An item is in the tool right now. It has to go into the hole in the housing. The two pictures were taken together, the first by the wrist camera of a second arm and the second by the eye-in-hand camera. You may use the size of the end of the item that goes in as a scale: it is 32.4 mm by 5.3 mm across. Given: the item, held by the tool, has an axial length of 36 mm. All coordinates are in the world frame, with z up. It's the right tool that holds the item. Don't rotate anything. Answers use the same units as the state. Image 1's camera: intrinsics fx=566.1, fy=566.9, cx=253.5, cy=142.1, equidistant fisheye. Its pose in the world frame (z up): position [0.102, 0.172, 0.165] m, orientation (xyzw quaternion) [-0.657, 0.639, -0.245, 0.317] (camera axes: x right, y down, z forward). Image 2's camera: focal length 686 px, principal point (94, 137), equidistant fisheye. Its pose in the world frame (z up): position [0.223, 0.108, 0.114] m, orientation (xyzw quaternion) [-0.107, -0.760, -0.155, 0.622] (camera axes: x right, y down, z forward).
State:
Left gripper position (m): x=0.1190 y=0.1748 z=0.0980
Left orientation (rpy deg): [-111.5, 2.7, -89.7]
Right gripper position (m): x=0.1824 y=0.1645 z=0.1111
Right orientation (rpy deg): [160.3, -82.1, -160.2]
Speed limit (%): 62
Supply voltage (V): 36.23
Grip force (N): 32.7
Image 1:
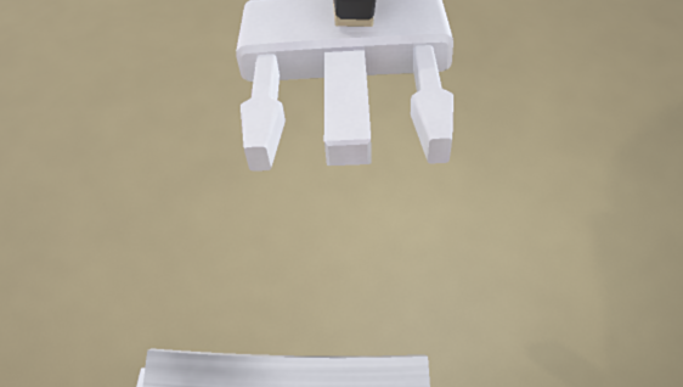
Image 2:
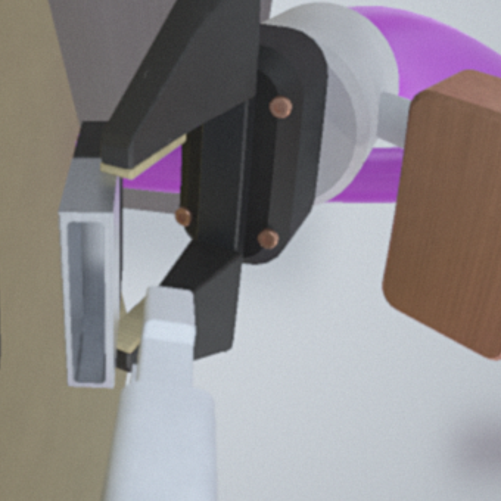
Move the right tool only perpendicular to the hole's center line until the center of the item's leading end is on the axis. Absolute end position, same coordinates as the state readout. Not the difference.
x=0.1837 y=0.1729 z=0.1013
